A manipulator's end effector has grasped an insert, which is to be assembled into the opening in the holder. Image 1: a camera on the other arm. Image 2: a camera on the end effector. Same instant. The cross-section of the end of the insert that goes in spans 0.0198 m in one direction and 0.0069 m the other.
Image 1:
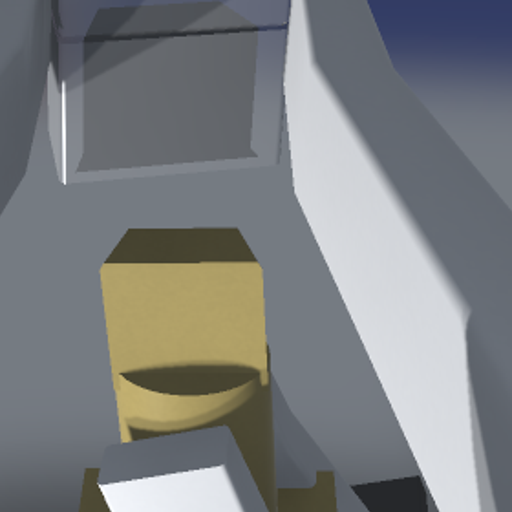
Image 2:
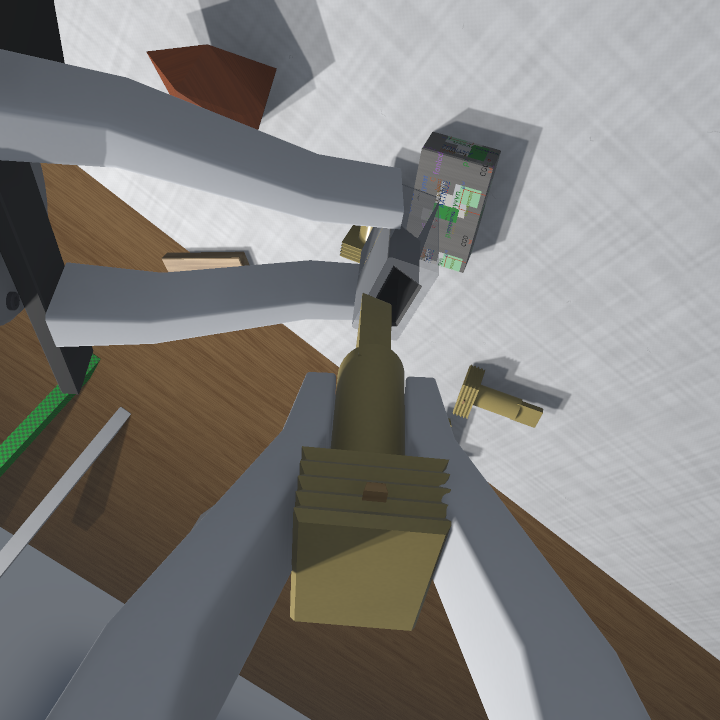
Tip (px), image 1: (181, 245)
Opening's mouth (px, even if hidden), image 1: (161, 144)
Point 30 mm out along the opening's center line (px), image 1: (155, 336)
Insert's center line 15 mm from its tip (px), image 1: (189, 338)
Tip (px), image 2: (373, 325)
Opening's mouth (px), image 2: (392, 301)
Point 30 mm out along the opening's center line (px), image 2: (385, 397)
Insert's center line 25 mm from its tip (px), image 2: (369, 404)
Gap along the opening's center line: 0.0116 m
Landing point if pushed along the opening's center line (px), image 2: (376, 291)
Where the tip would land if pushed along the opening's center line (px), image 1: (184, 166)

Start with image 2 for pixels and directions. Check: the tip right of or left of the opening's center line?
Left

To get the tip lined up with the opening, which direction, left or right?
Right

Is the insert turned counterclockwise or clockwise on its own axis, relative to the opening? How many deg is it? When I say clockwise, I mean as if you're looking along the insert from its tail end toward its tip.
15° counterclockwise

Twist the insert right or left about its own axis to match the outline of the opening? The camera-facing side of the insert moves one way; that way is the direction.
Right

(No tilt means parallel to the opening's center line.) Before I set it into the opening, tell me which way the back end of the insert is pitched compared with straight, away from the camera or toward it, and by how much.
Toward the camera by 6°

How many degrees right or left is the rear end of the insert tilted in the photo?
2° right.

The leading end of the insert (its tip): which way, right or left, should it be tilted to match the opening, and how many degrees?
Right, 2°

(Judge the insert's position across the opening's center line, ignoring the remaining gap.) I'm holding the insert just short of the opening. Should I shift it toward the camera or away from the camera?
I should shift it away from the camera.

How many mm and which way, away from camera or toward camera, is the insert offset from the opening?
3.3 mm toward the camera.

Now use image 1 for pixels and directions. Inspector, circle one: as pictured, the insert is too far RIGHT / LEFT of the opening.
Right
